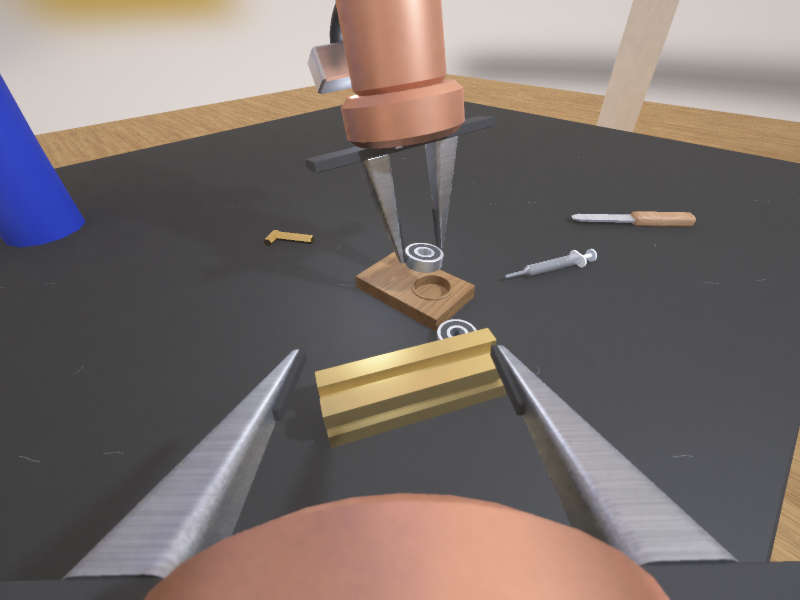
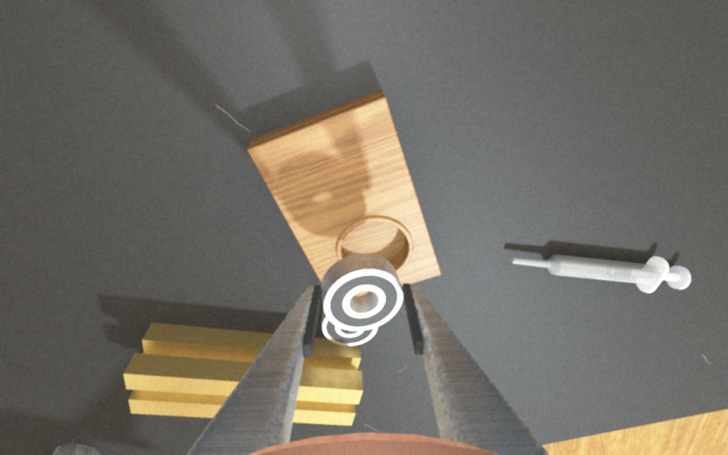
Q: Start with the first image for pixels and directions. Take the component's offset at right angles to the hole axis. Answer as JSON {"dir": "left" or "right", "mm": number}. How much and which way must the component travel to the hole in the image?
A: {"dir": "right", "mm": 7.8}

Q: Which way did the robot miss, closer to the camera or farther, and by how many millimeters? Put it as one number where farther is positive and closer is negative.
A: -2.5 mm

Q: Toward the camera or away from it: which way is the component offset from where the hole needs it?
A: Toward

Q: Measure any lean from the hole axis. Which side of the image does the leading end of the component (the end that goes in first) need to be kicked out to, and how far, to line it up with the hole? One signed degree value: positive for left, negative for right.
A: -6°

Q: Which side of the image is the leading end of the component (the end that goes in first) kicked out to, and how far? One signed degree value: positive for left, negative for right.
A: 6°

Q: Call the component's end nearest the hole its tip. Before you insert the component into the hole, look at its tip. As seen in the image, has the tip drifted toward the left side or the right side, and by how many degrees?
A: The left side, 6 degrees

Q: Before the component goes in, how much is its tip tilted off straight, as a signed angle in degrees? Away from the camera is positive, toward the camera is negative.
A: -4°

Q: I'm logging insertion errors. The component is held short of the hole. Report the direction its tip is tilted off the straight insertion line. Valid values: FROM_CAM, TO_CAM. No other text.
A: TO_CAM

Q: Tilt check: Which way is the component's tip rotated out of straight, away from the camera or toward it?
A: The tip is rotated 4° toward the camera.
